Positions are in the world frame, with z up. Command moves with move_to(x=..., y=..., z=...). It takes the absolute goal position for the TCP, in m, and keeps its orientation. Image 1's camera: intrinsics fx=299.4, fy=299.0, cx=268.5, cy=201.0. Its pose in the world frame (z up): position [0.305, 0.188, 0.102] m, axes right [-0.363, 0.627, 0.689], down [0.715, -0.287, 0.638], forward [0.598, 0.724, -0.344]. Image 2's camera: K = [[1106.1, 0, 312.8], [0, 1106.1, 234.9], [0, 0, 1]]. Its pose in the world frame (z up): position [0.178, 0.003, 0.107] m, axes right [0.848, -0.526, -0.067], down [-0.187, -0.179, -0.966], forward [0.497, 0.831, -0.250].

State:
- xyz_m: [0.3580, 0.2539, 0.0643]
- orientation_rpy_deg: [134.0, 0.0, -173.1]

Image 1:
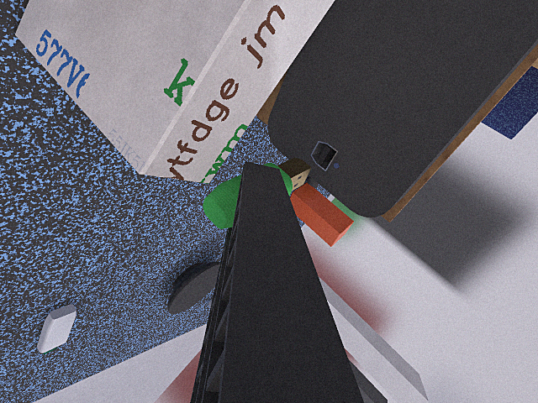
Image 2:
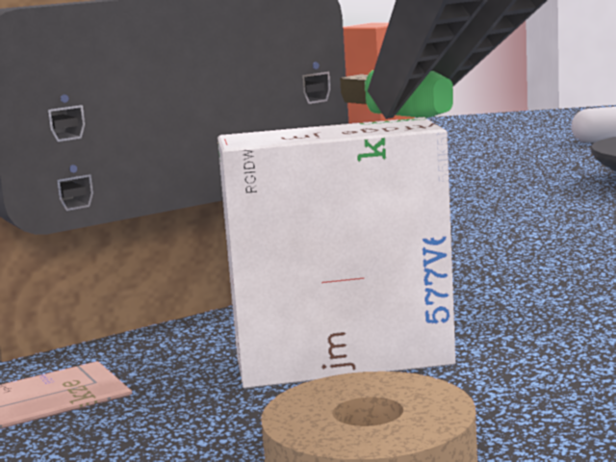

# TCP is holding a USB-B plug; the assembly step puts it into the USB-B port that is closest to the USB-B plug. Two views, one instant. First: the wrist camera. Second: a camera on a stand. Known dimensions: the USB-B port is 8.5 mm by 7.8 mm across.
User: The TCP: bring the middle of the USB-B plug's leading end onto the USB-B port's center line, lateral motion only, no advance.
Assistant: move_to(x=0.3548, y=0.2539, z=0.0640)
